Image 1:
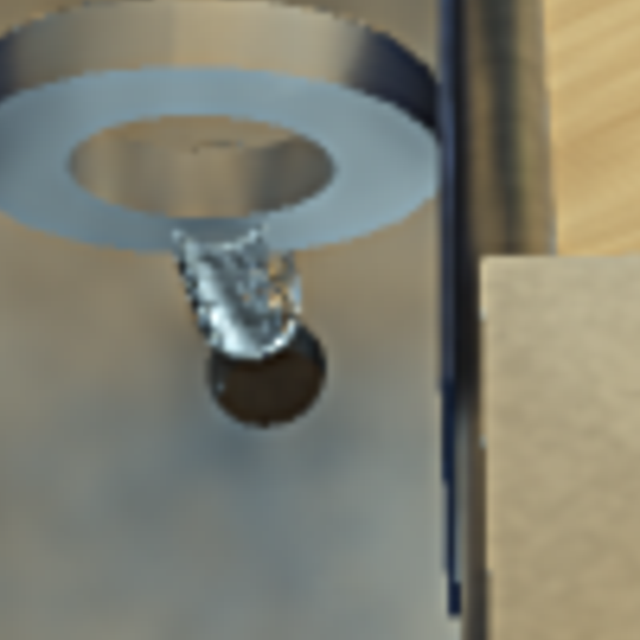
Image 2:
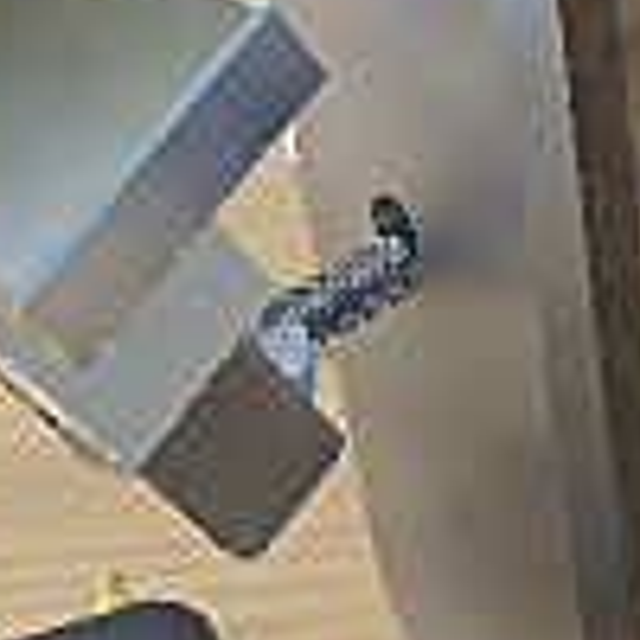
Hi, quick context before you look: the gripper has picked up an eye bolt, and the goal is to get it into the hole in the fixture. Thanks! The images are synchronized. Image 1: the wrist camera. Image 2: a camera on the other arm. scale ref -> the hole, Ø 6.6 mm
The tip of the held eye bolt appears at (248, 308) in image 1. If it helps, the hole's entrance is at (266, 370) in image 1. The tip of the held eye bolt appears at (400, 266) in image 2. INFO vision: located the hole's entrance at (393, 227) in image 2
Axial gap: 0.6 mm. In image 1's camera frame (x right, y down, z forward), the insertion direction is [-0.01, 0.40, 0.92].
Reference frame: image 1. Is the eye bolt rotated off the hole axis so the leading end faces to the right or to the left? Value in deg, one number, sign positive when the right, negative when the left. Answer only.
0
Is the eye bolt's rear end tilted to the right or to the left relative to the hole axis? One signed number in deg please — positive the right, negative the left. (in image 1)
0
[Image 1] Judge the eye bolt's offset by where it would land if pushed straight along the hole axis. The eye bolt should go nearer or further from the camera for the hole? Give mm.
Nearer, 3.5 mm.
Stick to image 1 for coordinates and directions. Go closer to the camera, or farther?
Closer.
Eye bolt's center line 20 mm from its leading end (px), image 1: (211, 167)
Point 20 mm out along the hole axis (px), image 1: (232, 237)
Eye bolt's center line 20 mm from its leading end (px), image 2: (221, 363)
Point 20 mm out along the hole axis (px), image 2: (213, 322)
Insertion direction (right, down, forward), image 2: [0.68, -0.47, 0.57]
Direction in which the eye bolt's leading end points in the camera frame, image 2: [0.68, -0.47, 0.57]
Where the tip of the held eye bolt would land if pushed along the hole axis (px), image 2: (406, 263)
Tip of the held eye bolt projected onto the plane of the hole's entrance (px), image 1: (249, 312)
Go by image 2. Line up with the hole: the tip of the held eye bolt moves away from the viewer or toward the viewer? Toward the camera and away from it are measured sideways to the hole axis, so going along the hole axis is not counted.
Toward
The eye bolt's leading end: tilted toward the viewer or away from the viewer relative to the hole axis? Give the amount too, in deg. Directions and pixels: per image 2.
0°
